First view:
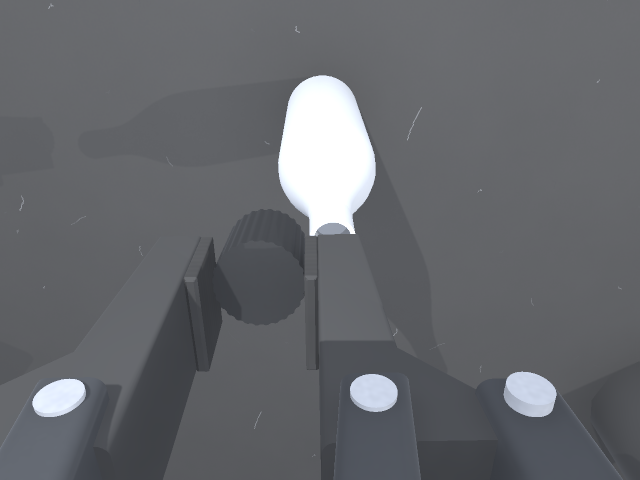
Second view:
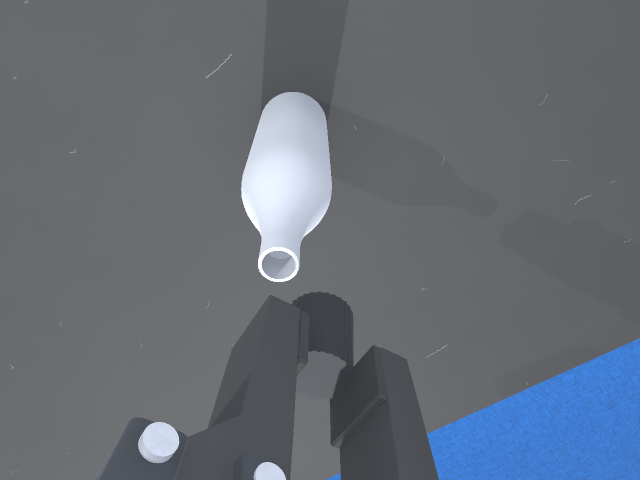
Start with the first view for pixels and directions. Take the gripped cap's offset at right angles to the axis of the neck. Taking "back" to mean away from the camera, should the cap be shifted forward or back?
back

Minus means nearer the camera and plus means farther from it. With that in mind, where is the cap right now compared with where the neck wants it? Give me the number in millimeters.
-2.2 mm

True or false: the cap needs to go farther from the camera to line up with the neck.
True

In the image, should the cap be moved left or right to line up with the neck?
Right

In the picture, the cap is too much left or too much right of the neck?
Too much left

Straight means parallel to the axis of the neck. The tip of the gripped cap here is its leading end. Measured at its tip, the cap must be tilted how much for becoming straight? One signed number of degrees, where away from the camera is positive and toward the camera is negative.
-8°

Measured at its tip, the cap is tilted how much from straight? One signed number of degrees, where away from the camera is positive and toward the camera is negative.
+8°
